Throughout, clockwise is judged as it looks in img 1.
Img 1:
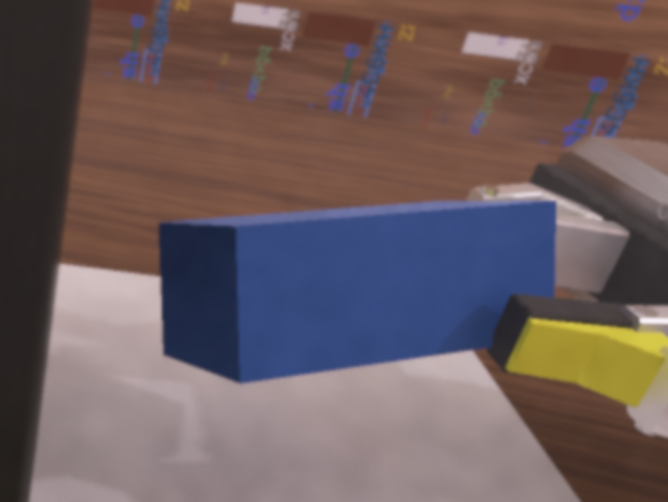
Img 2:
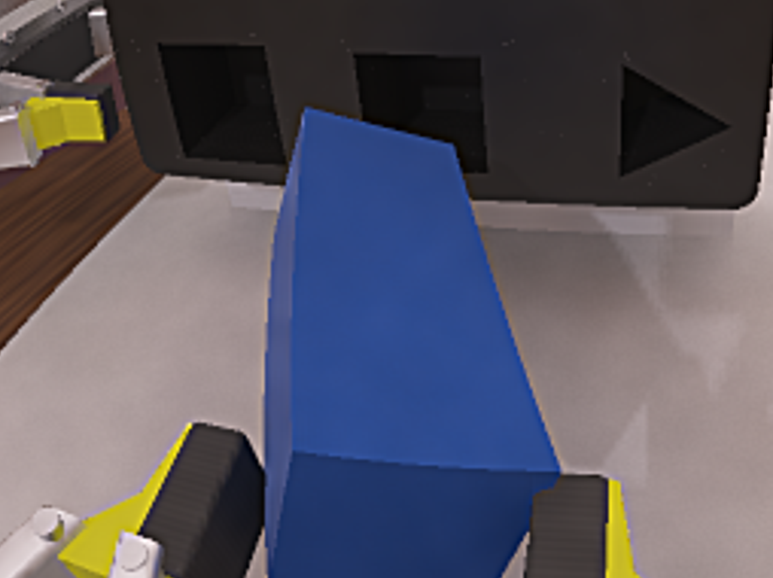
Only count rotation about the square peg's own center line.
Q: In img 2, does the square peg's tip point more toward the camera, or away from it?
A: away
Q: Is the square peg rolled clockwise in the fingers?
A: no
